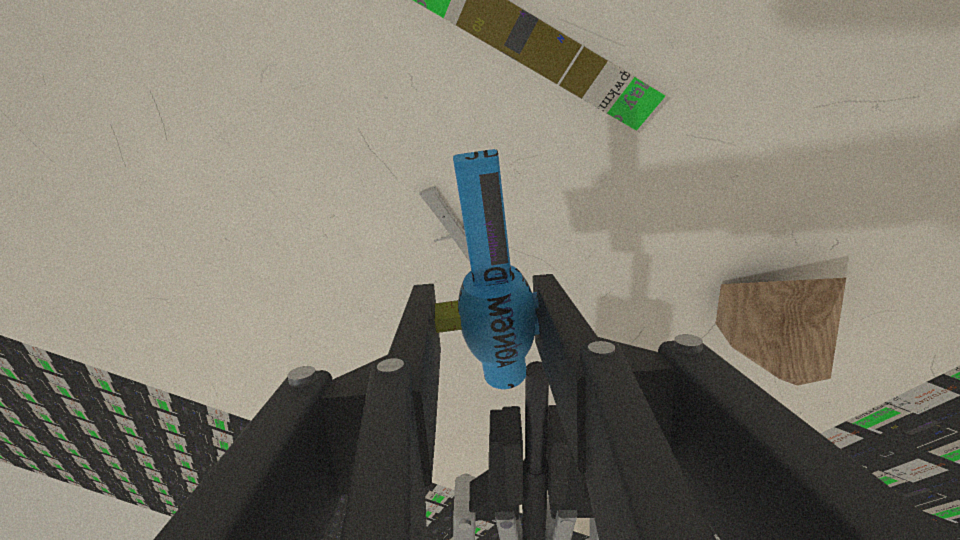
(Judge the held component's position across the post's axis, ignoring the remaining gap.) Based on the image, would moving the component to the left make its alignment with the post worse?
Yes

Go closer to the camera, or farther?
Farther.

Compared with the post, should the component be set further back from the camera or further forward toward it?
Further back

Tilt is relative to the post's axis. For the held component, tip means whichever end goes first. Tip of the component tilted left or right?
Right

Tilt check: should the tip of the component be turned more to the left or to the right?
left

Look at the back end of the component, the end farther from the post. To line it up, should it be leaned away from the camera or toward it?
Toward it
